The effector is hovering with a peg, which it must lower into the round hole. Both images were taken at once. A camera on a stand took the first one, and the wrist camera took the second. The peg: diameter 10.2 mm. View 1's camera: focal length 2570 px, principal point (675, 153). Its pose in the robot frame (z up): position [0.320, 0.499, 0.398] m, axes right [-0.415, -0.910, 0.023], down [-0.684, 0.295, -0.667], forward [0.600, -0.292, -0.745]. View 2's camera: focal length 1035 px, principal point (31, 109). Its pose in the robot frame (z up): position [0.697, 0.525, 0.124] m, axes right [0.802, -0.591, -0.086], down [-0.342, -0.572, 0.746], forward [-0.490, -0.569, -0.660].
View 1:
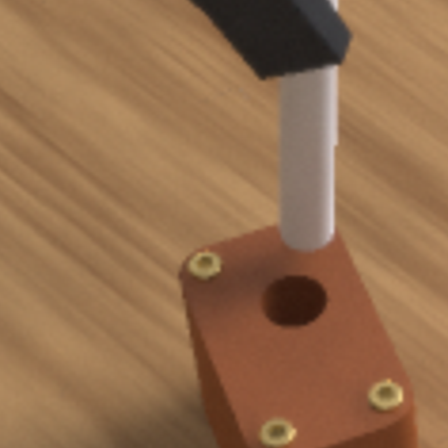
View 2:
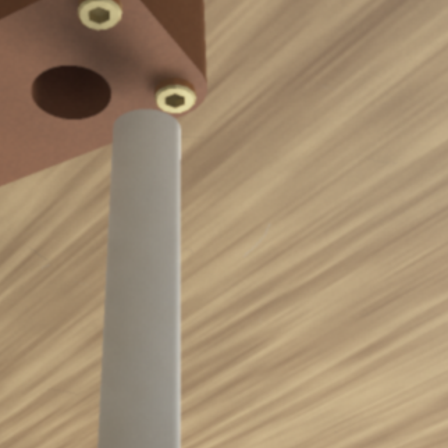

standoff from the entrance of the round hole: 6.9 mm
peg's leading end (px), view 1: (306, 230)

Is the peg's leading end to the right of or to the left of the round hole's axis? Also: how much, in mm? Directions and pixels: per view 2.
right, 11.8 mm

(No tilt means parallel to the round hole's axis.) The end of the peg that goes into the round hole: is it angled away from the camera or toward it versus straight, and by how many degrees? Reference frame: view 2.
Toward the camera, 5°

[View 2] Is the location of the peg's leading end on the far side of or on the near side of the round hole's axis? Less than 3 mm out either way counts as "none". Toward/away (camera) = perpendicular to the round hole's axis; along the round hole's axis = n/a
none
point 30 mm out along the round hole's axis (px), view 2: (58, 253)
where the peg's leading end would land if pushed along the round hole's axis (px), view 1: (309, 253)
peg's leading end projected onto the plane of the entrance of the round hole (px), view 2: (147, 95)
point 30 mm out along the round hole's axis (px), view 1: (279, 196)
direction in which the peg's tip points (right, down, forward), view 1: [-0.11, 0.65, 0.75]
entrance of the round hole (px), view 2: (71, 93)
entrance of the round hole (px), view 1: (294, 301)
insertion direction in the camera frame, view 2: [0.09, -0.75, 0.66]
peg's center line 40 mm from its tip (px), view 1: (307, 89)
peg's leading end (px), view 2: (146, 129)

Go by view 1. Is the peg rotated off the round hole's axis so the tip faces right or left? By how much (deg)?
left, 5°
